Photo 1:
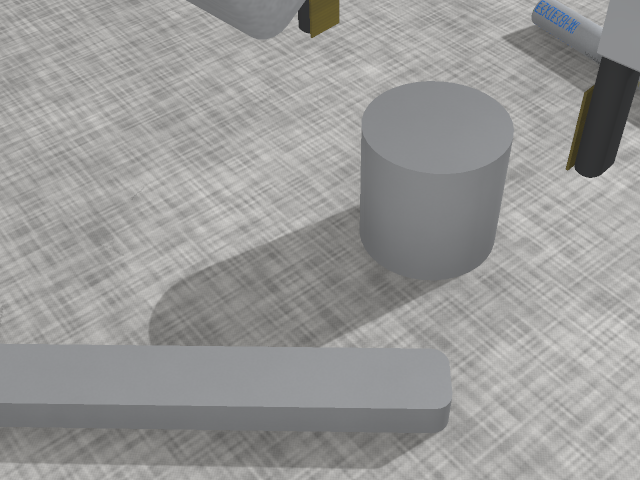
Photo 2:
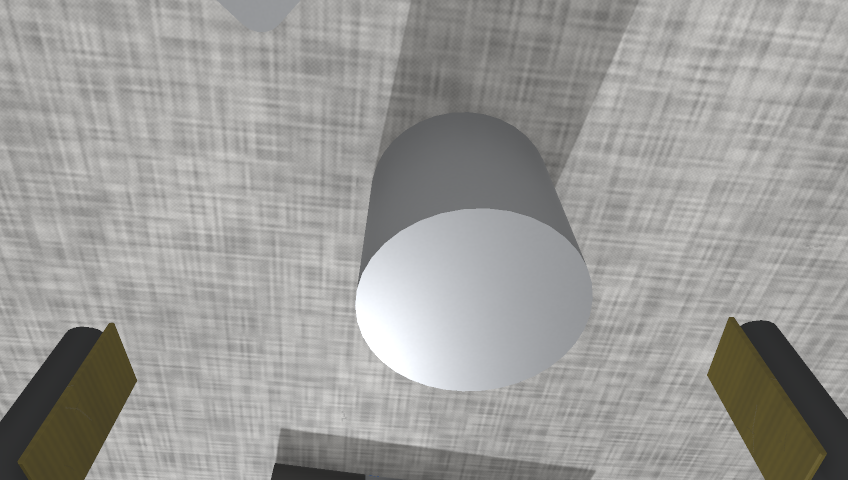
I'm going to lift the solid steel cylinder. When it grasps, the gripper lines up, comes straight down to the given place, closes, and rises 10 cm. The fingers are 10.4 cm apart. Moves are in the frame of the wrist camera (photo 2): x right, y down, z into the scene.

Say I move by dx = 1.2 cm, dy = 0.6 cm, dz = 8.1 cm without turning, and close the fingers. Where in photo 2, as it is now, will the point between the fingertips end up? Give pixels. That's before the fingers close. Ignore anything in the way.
(461, 318)

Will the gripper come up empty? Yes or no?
Yes
